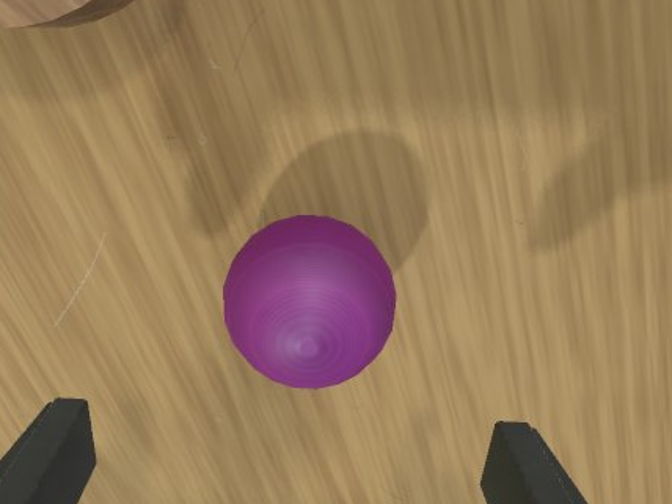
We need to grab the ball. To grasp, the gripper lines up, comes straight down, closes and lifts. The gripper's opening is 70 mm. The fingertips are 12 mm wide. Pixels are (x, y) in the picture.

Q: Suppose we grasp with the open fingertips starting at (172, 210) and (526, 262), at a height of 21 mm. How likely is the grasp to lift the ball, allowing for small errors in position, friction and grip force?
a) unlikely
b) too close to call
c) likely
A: b
